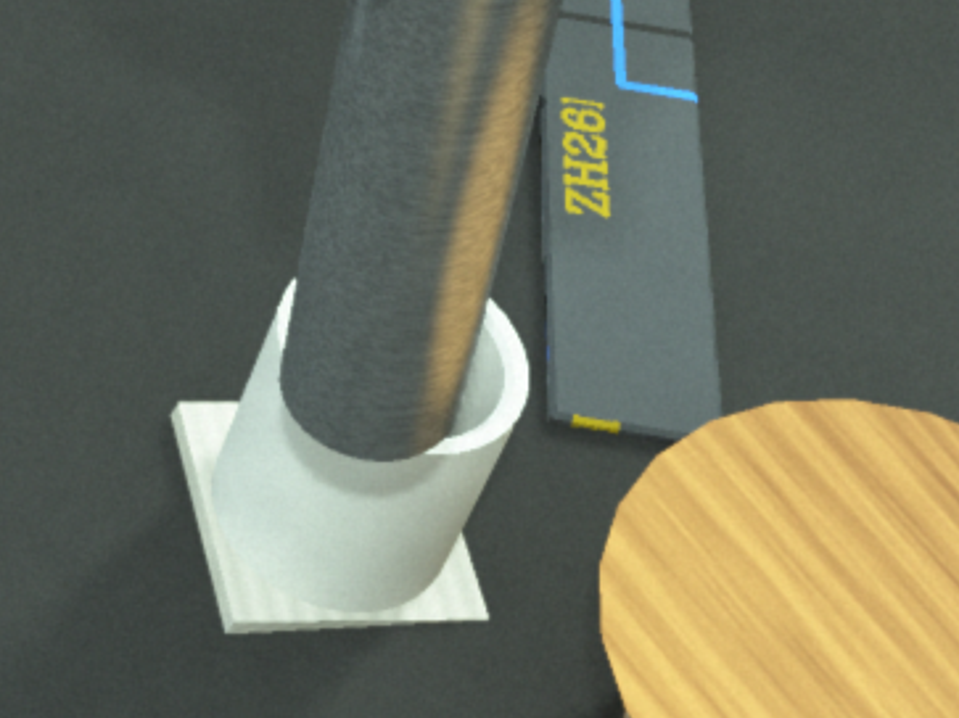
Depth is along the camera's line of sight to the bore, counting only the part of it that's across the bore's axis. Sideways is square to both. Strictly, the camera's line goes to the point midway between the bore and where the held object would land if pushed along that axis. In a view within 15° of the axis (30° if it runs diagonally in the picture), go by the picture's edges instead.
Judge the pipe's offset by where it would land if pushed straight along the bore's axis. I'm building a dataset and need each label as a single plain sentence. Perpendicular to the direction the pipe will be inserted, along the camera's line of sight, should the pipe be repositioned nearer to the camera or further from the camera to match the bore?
It should be repositioned further from the camera.
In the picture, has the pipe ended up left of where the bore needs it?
Yes
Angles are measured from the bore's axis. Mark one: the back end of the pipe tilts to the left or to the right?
left
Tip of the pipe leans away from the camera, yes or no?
Yes
